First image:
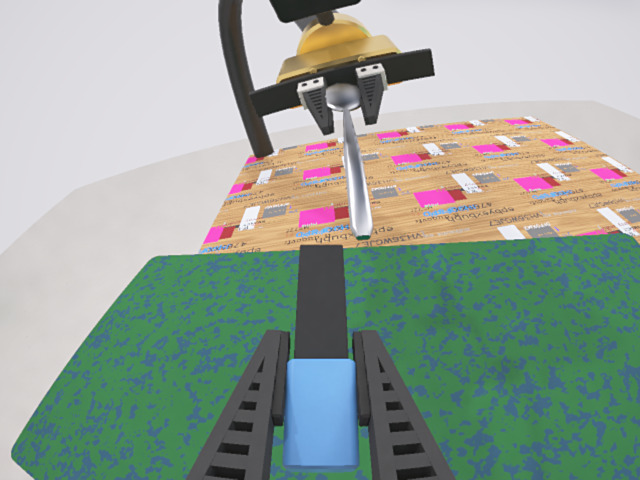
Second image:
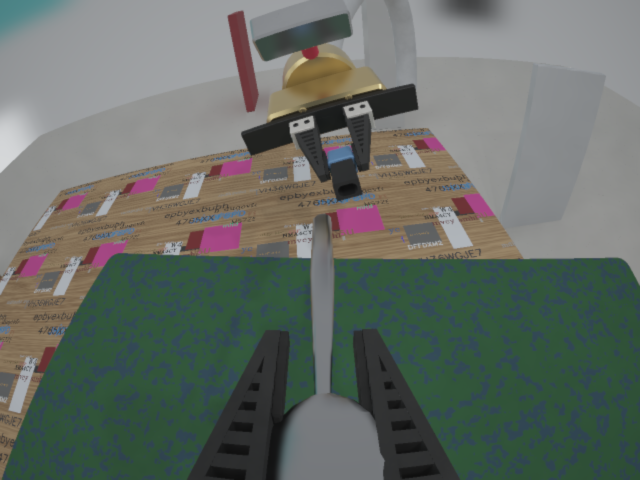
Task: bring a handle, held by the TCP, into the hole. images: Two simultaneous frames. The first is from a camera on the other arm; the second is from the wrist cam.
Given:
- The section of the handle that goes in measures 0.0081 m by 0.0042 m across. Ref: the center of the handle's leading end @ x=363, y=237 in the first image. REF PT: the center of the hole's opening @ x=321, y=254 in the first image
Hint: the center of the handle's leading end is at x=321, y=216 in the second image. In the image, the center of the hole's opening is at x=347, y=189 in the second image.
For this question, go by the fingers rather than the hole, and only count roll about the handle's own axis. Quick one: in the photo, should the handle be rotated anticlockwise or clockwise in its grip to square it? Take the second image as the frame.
It should be rotated clockwise in its grip.

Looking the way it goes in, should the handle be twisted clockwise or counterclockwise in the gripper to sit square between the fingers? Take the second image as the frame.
It should be twisted clockwise in the gripper.

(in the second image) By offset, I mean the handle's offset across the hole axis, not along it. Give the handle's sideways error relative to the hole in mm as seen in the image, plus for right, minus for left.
-13.1 mm

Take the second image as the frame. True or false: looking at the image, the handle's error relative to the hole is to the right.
False

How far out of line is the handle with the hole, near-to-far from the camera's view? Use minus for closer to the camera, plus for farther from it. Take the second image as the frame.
+7.1 mm

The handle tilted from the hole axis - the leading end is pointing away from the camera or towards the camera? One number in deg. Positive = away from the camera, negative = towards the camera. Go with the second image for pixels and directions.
1

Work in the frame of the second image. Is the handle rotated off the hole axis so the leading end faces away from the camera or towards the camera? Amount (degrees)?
Away, 1°

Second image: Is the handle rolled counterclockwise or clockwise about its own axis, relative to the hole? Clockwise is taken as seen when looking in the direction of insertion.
Clockwise

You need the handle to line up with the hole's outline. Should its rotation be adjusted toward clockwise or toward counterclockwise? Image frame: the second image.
It should be adjusted toward counterclockwise.
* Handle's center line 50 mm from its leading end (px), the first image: x=352, y=154
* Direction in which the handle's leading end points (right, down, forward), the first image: [0.00, 0.74, -0.67]
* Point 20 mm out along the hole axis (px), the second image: x=351, y=206
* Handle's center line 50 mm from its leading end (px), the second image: x=322, y=279
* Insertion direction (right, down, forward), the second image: [0.00, -0.48, 0.88]
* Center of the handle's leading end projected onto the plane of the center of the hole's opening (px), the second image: x=321, y=206
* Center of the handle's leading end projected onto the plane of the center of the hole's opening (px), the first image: x=366, y=264
